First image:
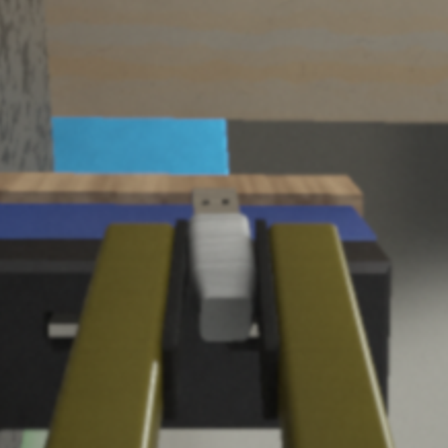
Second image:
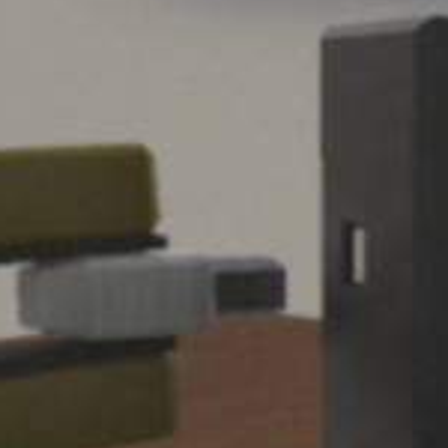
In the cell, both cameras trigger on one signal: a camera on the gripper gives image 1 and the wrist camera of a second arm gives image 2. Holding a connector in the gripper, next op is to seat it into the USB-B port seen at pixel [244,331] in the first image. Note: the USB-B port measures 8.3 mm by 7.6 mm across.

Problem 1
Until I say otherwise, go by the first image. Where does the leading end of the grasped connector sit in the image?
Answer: (213, 205)

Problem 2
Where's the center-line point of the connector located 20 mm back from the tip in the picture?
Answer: (220, 265)

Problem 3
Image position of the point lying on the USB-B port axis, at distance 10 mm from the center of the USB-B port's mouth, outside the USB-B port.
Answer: (249, 355)

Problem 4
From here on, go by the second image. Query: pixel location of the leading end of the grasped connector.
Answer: (273, 286)

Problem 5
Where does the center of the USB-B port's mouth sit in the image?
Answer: (353, 255)

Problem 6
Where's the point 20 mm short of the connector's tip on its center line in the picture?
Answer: (139, 293)

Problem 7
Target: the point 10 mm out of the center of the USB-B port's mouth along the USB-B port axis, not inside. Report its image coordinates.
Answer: (275, 257)

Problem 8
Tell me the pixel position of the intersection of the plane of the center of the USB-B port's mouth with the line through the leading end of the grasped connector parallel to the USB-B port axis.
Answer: (287, 285)

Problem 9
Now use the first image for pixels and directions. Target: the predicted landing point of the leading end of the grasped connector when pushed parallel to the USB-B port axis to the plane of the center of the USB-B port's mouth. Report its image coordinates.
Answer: (213, 202)

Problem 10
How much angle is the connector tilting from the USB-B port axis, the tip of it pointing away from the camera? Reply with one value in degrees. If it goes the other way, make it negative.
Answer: -13

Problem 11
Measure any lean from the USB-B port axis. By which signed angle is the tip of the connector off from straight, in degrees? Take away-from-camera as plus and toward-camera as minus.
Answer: -13°

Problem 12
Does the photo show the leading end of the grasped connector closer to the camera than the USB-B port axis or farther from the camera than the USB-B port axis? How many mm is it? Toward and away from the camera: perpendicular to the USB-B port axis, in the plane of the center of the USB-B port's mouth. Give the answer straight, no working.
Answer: 25.4 mm closer

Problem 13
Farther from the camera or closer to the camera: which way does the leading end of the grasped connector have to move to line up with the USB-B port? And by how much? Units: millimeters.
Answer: 25.4 mm farther

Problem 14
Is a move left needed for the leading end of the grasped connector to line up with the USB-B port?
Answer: no

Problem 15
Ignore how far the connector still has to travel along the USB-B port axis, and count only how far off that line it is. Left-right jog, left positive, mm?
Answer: -1.3 mm
